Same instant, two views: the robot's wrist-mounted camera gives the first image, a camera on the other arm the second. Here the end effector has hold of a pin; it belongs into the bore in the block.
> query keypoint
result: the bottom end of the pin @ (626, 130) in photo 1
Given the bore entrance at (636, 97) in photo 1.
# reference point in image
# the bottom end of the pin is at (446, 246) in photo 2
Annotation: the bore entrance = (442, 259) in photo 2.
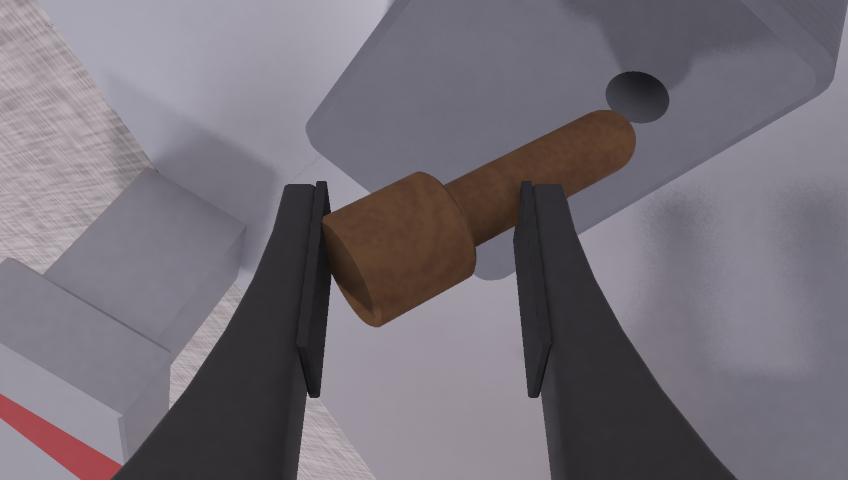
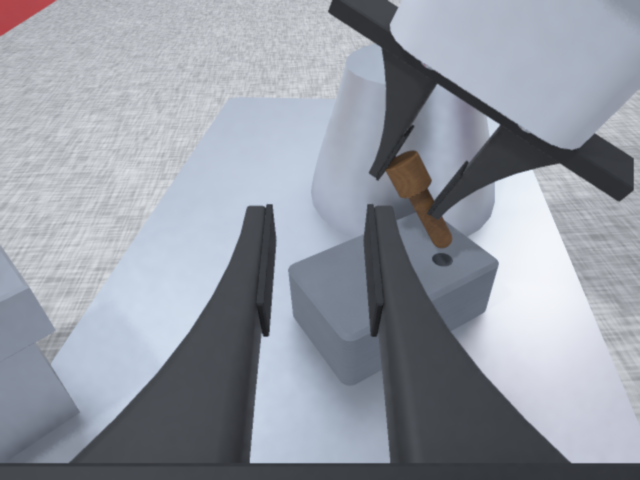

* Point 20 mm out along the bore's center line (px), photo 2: (449, 222)
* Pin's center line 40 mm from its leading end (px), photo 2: (402, 164)
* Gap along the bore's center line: 7.3 mm

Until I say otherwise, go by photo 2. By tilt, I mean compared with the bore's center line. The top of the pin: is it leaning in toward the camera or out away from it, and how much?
Out away from the camera, 5 degrees

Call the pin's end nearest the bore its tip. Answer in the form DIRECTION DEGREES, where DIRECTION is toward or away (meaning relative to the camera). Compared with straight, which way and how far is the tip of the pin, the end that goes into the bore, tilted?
toward 5

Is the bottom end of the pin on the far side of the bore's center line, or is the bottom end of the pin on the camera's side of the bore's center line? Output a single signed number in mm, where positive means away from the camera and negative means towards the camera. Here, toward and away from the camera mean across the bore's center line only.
0.3
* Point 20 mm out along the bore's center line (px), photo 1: (594, 196)
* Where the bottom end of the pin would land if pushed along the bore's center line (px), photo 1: (640, 96)
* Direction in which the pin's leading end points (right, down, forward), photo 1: [0.84, -0.43, 0.33]
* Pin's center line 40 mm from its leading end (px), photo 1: (362, 266)
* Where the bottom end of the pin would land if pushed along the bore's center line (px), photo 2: (443, 259)
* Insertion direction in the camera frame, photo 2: [0.03, 0.77, 0.64]

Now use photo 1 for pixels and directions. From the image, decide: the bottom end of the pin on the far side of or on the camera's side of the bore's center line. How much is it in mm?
Camera's side, 0.4 mm

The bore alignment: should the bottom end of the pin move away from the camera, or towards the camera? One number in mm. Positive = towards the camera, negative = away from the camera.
-0.4
